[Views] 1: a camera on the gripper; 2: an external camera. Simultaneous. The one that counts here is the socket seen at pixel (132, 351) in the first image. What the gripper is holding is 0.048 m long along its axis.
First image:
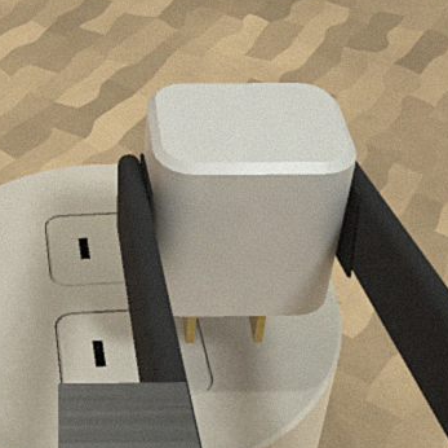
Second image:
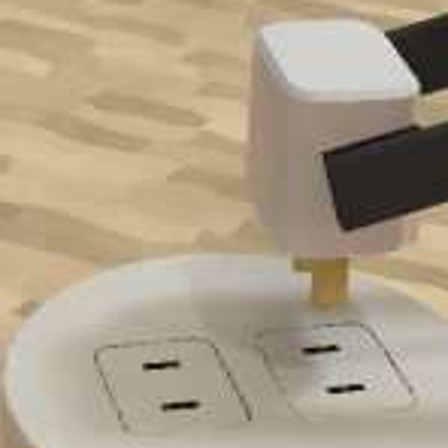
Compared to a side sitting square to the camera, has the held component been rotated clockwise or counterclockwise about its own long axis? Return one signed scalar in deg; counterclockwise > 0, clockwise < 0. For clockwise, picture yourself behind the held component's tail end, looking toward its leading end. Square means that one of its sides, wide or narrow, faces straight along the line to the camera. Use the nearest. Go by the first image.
+13
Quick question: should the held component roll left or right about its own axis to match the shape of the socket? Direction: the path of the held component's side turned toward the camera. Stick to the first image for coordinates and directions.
Right
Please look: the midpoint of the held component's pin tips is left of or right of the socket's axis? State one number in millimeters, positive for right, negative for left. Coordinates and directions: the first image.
+16.4
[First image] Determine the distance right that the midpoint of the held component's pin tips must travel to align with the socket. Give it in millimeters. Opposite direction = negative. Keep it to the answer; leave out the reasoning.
-16.4
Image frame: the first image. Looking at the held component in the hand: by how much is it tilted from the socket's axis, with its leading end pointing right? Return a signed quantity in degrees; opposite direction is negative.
0
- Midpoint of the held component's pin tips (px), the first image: (221, 331)
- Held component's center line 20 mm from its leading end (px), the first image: (231, 251)
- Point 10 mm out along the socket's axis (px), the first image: (134, 314)
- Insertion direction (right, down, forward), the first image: [-0.01, 0.78, 0.62]
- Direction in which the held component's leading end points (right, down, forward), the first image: [-0.01, 0.78, 0.62]
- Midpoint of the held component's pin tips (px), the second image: (318, 288)
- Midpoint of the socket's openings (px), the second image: (333, 369)
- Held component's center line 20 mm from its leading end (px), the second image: (325, 193)
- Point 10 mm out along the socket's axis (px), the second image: (337, 320)
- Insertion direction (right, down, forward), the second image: [-0.01, 0.94, 0.34]
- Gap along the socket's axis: 6.6 mm
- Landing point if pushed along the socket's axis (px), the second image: (316, 319)
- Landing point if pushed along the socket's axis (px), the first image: (218, 355)
